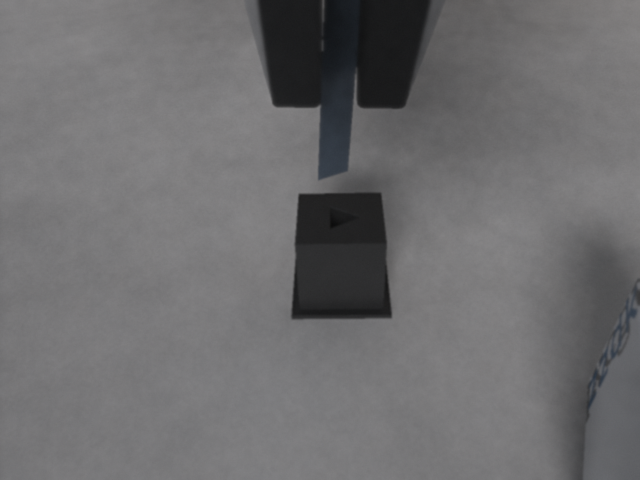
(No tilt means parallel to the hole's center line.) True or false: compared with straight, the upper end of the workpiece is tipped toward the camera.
True

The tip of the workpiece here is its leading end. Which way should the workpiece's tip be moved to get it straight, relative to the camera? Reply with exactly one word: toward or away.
toward

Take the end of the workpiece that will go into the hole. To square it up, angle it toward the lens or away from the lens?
Toward the lens

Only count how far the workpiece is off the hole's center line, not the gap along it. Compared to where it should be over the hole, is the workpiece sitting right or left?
left

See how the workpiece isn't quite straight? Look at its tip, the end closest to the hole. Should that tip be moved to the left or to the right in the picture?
Right

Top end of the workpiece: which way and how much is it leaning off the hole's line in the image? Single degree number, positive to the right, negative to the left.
4°

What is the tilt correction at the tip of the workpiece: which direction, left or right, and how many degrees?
Right, 4°
